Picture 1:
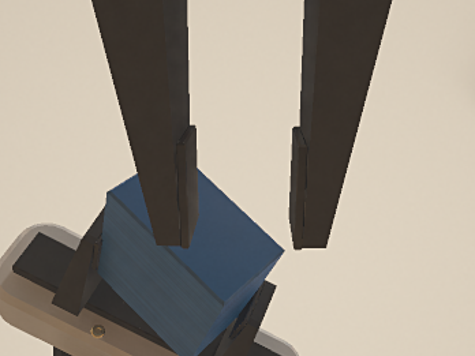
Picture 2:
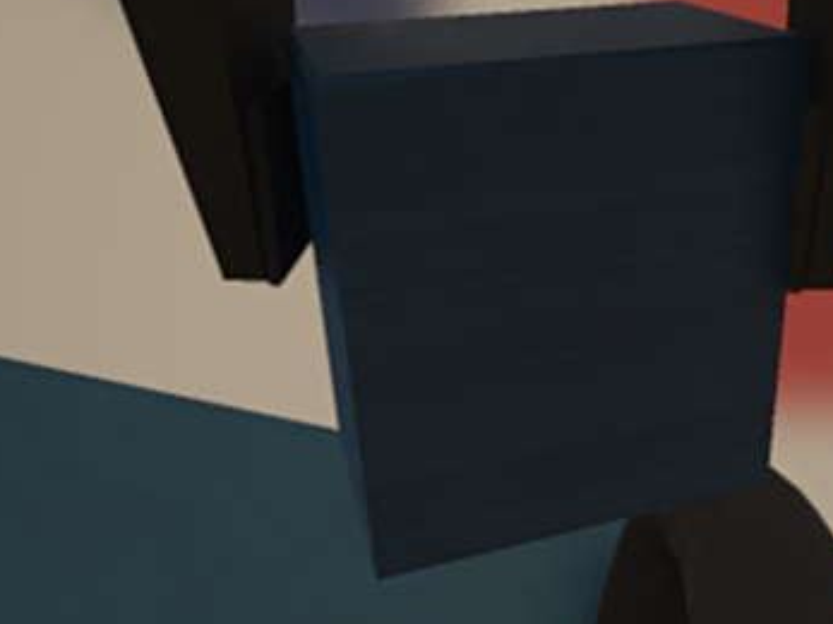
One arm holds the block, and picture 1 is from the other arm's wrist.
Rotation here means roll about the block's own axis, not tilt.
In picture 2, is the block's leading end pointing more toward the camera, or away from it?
Away

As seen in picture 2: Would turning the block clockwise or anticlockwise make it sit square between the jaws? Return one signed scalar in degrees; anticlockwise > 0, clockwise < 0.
-20

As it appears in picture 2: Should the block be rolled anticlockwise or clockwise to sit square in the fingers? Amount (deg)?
20 degrees clockwise
